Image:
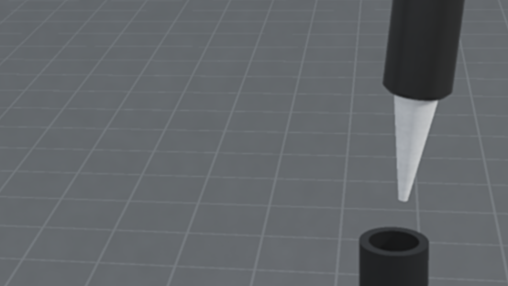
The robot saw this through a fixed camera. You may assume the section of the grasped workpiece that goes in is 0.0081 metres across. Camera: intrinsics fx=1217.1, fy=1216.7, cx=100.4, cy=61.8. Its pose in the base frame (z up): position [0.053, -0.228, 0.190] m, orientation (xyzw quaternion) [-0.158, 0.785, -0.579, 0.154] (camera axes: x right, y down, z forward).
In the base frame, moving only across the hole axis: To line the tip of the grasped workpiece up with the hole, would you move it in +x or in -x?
+x

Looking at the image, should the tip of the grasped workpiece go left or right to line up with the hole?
Left

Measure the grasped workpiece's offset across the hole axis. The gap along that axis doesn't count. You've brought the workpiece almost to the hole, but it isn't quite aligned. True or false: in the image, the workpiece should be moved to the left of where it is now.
True

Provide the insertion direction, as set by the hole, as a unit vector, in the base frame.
[0.00, 0.00, -1.00]

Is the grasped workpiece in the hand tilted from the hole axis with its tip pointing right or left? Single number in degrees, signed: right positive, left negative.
-6

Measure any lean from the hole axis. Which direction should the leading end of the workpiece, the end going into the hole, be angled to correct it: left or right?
right

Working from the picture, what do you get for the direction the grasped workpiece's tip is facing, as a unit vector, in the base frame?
[0.10, 0.05, -0.99]

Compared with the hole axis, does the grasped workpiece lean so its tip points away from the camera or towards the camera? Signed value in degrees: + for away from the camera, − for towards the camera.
-2

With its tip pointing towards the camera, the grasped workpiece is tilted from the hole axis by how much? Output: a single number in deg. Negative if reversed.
2

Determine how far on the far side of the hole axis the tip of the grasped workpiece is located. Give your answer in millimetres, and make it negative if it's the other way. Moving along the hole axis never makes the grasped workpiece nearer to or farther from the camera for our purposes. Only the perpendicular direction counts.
0.6

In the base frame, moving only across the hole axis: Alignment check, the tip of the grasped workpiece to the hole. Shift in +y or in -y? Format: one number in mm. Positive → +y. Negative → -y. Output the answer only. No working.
0.9
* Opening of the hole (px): (393, 241)
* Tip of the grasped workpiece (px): (402, 199)
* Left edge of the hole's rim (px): (368, 239)
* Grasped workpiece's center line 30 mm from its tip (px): (422, 45)
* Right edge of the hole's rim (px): (419, 242)
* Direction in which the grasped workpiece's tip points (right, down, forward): [-0.05, 0.96, 0.28]
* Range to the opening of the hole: 23.9 cm
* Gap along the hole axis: 8.3 mm
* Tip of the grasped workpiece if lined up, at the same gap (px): (394, 200)
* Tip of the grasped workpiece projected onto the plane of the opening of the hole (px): (402, 240)
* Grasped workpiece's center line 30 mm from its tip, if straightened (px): (404, 45)
